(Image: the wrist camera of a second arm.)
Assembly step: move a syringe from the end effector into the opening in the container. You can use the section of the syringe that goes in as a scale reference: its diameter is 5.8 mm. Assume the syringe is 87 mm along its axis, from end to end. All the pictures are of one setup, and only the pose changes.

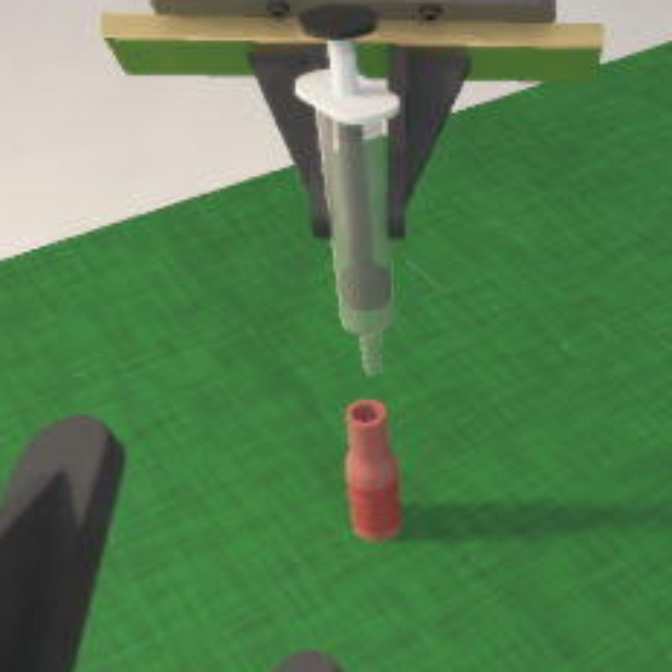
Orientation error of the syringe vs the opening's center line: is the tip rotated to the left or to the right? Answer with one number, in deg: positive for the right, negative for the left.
0.2
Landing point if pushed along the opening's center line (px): (376, 403)

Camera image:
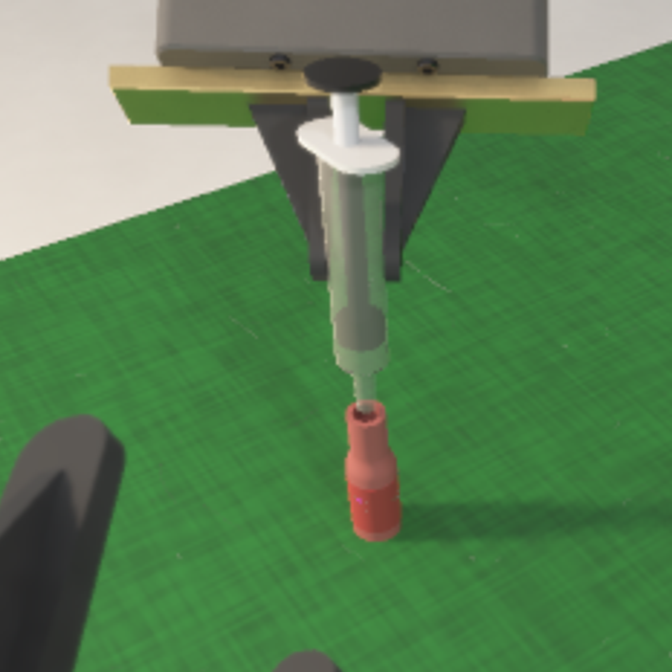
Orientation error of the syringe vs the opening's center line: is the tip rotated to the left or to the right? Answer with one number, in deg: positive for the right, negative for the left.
-1.6
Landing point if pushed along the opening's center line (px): (366, 412)

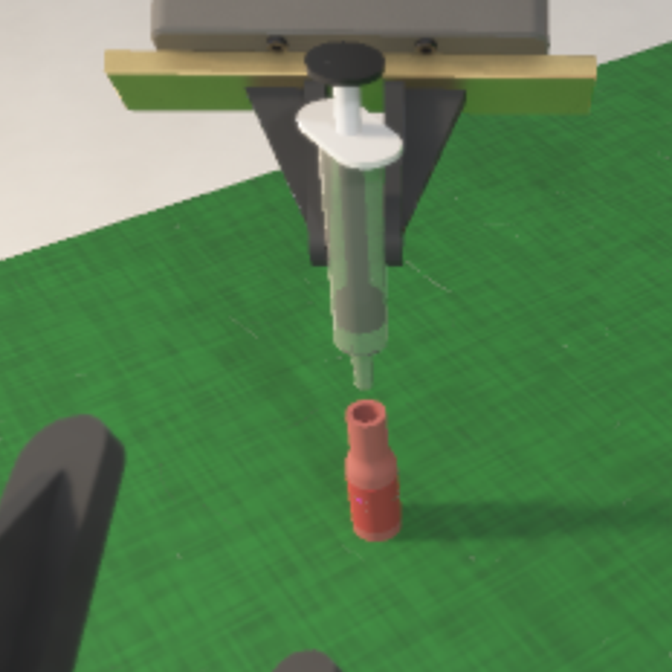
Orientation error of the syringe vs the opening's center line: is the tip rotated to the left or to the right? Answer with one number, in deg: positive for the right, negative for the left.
-1.8
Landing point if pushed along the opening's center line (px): (366, 401)

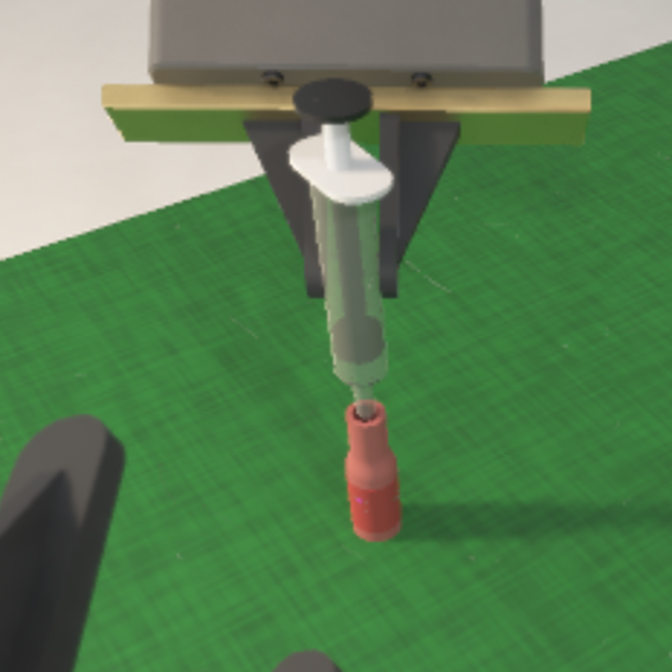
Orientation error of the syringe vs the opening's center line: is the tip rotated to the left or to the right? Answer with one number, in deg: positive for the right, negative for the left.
0.0
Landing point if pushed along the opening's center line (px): (365, 412)
